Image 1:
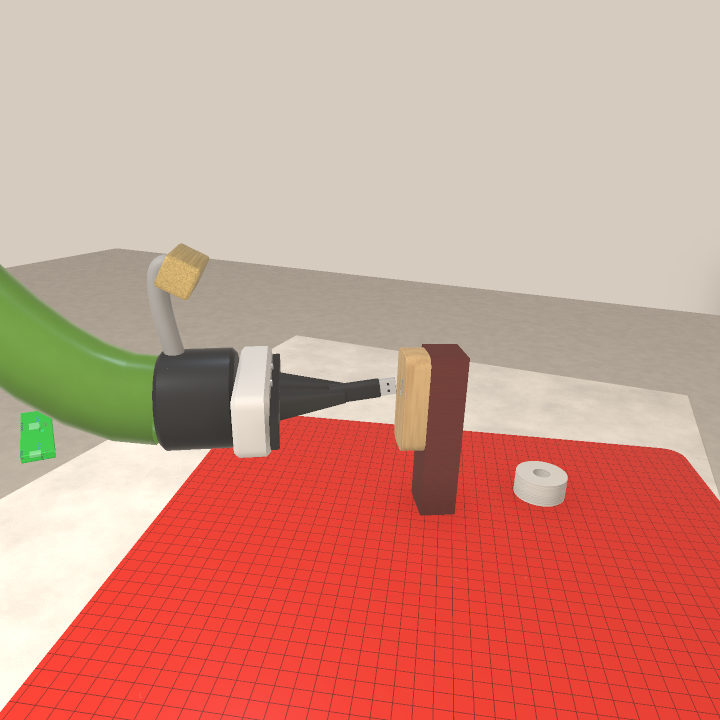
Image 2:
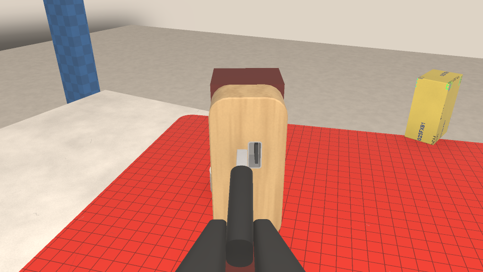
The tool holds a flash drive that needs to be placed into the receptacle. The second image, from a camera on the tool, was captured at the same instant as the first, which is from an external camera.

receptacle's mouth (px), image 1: (401, 387)
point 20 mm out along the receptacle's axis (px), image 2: (256, 179)
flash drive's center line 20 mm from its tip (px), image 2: (241, 191)
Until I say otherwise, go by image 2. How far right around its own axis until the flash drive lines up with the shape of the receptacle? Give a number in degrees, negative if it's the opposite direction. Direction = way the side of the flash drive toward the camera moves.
0
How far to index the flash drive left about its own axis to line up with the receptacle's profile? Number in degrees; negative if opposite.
0
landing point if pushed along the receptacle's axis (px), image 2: (242, 156)
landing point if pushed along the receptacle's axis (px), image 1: (400, 385)
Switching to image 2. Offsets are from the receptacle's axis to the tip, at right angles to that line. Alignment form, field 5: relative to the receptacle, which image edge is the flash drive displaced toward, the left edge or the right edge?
Left edge
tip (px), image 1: (395, 385)
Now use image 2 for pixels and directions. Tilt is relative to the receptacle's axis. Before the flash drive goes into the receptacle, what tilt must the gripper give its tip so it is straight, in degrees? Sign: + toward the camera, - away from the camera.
-9°
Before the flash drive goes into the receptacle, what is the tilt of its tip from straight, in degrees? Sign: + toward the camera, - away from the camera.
+9°
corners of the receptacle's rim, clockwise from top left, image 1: (401, 378), (402, 380), (401, 396), (400, 394)
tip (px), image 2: (242, 160)
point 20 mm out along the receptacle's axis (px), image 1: (374, 387)
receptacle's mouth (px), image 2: (254, 155)
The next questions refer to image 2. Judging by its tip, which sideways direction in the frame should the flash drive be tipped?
Left
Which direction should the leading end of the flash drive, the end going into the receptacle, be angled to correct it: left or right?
left
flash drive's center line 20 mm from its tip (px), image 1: (369, 389)
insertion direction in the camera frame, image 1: [0.99, -0.01, 0.12]
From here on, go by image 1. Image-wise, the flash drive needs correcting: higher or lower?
Lower
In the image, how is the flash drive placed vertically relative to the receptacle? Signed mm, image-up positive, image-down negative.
+1.8 mm
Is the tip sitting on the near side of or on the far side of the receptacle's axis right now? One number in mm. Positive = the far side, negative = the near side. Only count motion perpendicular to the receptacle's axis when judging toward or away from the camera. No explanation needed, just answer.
+5.4
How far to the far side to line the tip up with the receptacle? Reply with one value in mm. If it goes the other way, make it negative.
-5.4
